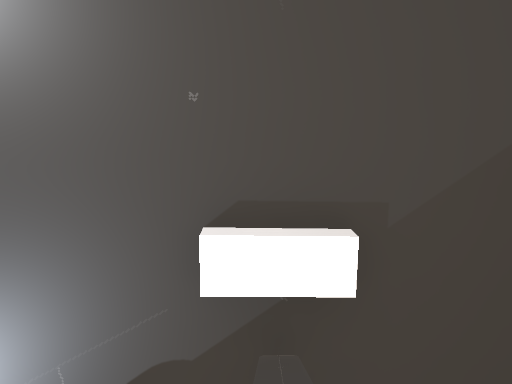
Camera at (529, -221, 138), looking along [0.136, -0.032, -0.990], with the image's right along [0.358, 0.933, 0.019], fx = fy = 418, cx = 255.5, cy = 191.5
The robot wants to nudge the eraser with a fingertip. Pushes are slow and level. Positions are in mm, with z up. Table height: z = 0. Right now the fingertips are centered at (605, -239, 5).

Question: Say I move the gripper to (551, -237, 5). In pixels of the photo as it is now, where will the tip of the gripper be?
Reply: (226, 214)

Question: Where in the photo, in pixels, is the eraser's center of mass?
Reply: (277, 261)

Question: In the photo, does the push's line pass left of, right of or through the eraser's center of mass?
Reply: Left of it

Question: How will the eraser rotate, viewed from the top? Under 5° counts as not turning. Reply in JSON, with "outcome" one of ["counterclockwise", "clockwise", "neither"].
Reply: {"outcome": "clockwise"}
